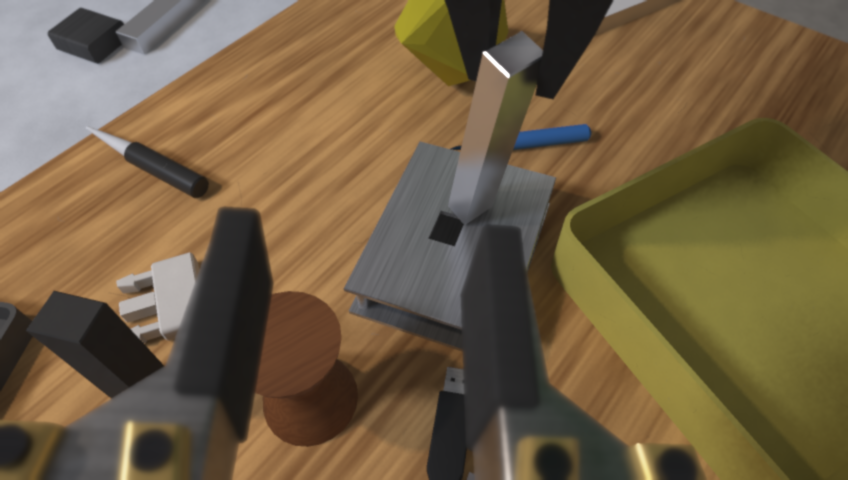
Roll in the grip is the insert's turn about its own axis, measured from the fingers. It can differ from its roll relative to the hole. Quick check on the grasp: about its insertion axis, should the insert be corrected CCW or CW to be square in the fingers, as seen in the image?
CCW

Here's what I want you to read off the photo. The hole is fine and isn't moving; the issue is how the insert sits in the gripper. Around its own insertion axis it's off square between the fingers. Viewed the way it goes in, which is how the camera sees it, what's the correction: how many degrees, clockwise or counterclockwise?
32 degrees counterclockwise

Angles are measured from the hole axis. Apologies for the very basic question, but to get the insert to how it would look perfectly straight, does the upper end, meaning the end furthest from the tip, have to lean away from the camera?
Yes

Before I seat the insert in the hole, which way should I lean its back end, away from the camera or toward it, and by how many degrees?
Away from the camera, by 9 degrees.

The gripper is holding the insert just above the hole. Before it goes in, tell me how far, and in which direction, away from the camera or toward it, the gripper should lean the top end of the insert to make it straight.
9 degrees, away from the camera

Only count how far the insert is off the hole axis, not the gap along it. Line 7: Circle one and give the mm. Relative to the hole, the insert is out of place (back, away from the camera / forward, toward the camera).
Back, away from the camera, 12.5 mm

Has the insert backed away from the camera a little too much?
Yes

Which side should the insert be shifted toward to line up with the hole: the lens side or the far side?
the lens side

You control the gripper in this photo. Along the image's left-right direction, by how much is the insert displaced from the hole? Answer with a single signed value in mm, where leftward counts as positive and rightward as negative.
-10.1 mm

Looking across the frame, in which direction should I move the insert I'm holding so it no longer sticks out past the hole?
To the left.

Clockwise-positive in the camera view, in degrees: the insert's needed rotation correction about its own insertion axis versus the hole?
-32°

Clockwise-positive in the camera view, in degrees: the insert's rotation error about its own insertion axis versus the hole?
32°

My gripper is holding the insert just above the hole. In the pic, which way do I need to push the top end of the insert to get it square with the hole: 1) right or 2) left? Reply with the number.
2
